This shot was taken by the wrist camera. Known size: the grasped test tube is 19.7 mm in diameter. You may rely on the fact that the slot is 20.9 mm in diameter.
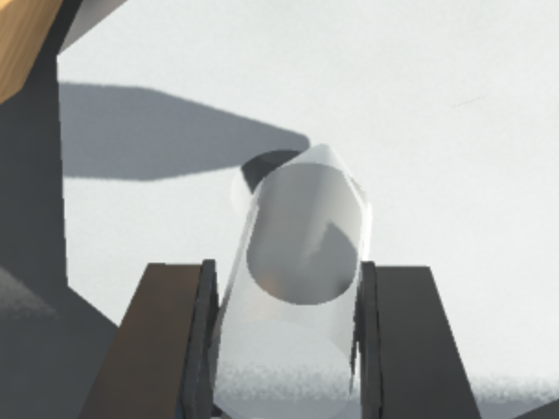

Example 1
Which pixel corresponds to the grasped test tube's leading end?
(322, 155)
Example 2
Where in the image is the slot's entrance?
(286, 196)
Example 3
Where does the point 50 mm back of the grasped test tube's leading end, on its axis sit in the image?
(282, 352)
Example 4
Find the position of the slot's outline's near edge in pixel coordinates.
(287, 149)
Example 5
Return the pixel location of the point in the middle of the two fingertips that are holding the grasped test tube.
(289, 296)
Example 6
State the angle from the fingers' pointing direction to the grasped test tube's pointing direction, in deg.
6.3°
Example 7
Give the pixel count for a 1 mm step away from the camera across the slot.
4.3
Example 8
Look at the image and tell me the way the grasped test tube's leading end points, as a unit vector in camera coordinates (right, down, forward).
[0.13, -0.61, 0.78]
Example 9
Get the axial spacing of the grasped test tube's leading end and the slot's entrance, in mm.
3.0 mm
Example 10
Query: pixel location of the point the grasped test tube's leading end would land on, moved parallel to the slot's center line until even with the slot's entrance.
(322, 146)
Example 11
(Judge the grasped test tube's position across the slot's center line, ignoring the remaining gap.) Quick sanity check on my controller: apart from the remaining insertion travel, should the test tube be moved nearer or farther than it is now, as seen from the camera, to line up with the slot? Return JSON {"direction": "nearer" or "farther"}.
{"direction": "farther"}
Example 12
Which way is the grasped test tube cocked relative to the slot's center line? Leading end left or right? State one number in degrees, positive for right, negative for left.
6.0
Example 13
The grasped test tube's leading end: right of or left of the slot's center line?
right
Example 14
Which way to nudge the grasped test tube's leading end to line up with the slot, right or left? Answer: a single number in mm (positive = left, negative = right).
6.4
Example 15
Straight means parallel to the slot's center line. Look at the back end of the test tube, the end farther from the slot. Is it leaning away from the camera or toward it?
Toward it
